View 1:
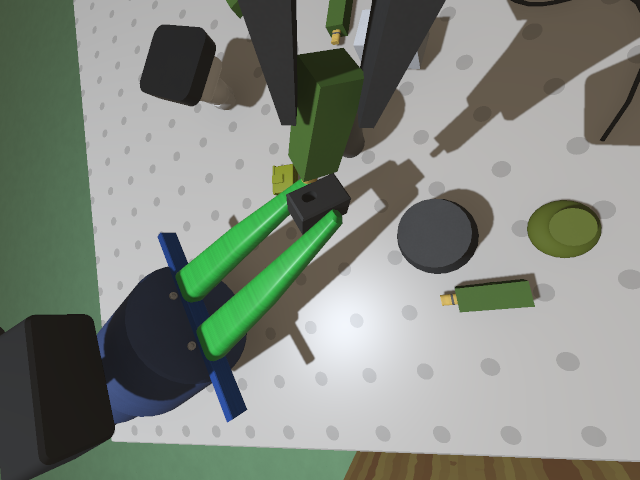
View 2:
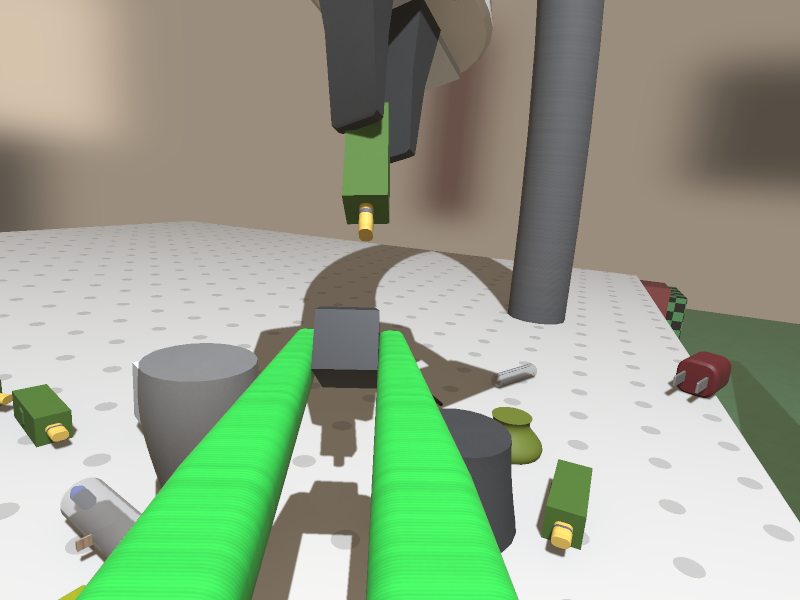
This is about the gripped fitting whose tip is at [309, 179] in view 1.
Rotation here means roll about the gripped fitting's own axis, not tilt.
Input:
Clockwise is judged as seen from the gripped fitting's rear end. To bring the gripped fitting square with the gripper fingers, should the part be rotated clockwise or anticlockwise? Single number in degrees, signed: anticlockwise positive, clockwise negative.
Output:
-27

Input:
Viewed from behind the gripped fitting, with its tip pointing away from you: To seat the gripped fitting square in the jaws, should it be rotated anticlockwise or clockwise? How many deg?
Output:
clockwise, 27 deg
